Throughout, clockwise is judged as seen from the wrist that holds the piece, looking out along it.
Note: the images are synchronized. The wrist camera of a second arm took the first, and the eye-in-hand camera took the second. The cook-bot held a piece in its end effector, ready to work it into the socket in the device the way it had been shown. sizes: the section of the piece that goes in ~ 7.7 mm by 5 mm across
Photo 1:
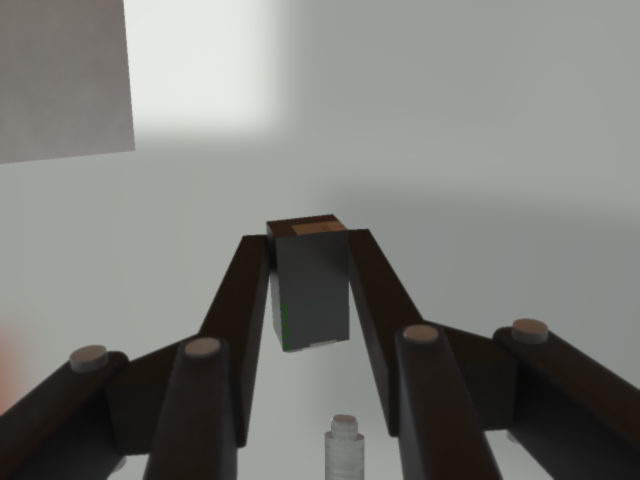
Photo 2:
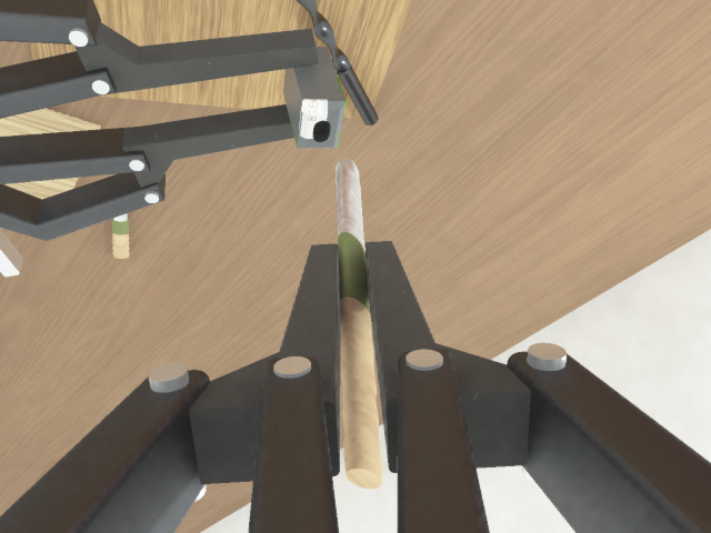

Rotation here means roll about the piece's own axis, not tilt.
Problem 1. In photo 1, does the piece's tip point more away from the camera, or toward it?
Toward
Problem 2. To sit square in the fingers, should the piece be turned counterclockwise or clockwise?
Clockwise
